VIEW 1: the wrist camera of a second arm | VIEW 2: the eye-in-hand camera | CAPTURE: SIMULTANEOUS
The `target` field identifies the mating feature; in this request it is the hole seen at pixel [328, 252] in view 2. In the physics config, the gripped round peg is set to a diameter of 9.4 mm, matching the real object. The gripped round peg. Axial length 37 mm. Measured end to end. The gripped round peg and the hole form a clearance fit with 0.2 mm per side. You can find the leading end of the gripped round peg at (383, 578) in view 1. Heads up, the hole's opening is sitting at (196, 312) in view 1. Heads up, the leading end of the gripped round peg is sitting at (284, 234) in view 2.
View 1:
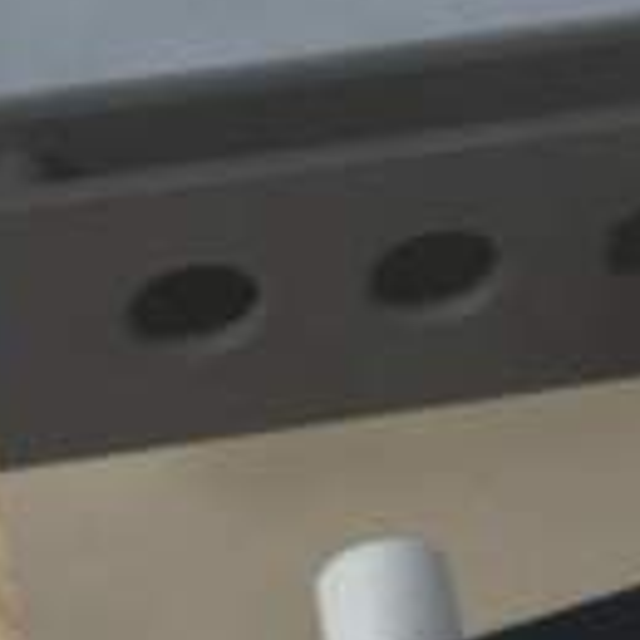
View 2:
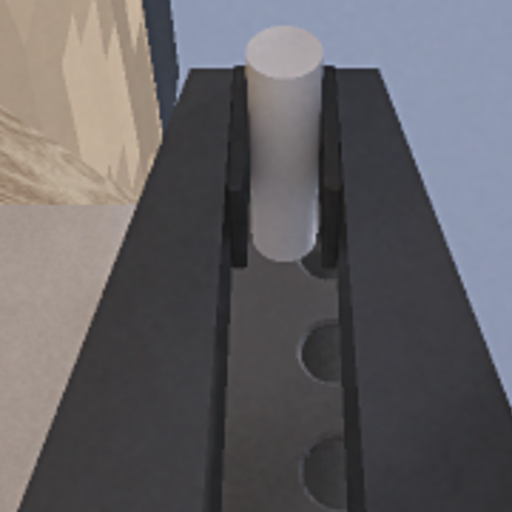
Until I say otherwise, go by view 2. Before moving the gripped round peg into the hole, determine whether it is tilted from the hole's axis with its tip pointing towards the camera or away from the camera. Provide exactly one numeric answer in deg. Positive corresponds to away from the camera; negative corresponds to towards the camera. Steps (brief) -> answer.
If it were straight, the gripped round peg would be seen about 36° from end-on
It's seen about 36° from end-on
Its rear end leans 36 - 36 = 0°
=> 0

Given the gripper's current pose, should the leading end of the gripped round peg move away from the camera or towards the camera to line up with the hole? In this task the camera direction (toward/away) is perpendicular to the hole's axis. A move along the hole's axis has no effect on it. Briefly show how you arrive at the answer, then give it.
View 2: tip at (284, 234), hole at (328, 252)
View 1: tip at (383, 578), hole at (196, 312)
Let g be the gap along the axis, d the offset away from view 2's camera, and s the offset to the right in view 2
s ≈ -6.9 mm
In view 2 it looks 2.3 mm out along the axis: 0.57 g + 0.82 d + 0.03 s = 2.3
In view 1 it looks 19.9 mm out along the axis: 0.81 g - 0.04 d - 0.59 s = 19.9
Solving: g = 19.0 mm, d = -10.2 mm
=> away

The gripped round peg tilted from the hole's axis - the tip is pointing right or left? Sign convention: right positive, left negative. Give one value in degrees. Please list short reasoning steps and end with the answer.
Tip at (284, 234)
30 mm back along its center line: (284, 90)
If it were straight, that would be at (280, 89)
The difference has a component of 3.9 px right
At about 7.93 px/mm, that's 3.9 / 7.93 = 0.5 mm
Its rear end leans asin(0.5 / 30) = 1° that way, so its tip points left
=> -1
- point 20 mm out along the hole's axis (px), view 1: (233, 555)
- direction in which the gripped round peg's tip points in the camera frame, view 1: [-0.16, -0.65, 0.74]
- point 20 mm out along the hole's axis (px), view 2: (330, 175)
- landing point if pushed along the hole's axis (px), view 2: (286, 307)
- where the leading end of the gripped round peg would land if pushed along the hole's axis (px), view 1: (338, 350)

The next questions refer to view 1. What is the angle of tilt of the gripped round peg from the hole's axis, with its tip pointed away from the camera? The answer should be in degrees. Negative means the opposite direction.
1

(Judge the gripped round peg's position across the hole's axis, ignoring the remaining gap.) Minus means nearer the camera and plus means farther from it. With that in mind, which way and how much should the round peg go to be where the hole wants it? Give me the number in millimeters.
-7.8 mm
